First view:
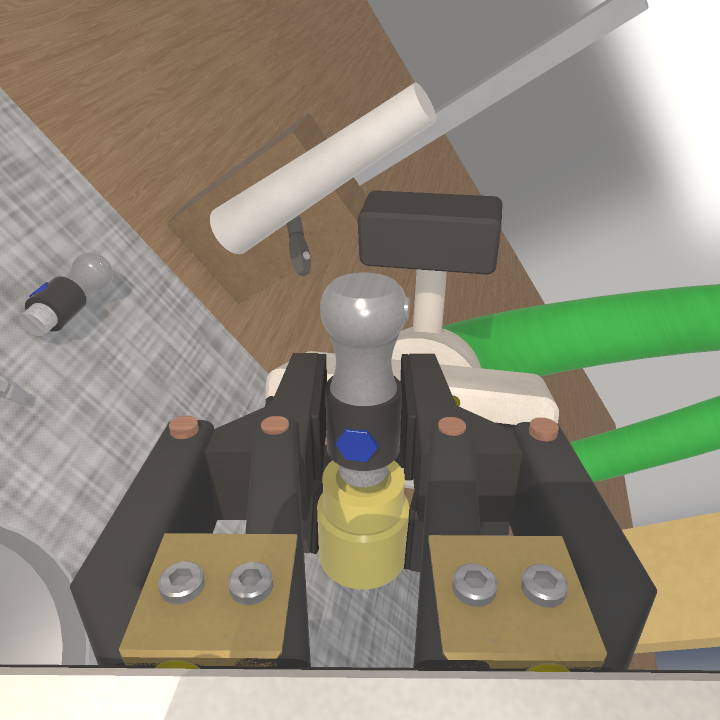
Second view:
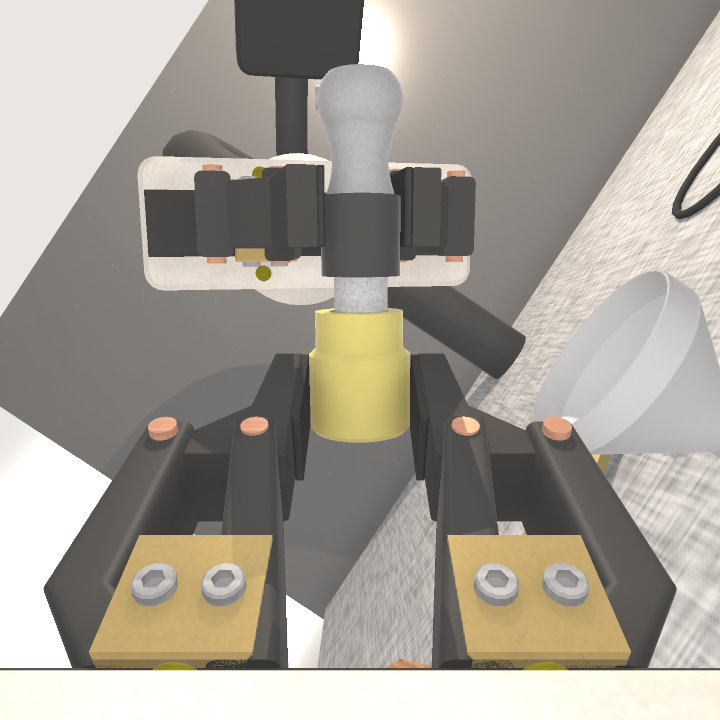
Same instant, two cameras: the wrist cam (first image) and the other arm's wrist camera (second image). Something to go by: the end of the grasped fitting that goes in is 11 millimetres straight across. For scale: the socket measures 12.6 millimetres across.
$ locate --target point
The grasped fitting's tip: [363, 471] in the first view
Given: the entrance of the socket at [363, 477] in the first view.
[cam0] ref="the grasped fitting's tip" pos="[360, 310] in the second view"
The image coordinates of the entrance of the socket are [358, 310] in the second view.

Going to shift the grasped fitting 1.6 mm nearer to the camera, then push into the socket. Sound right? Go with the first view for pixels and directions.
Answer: Yes. It's already straight, so go ahead.
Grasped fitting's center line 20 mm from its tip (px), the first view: [363, 398]
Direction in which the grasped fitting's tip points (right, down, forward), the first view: [0.00, 0.87, 0.50]
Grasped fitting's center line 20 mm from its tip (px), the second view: [360, 210]
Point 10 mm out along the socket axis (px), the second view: [358, 262]
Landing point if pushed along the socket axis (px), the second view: [360, 311]
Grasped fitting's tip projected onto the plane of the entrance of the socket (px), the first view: [363, 472]
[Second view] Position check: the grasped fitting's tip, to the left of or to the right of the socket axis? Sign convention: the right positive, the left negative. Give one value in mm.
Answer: +0.4
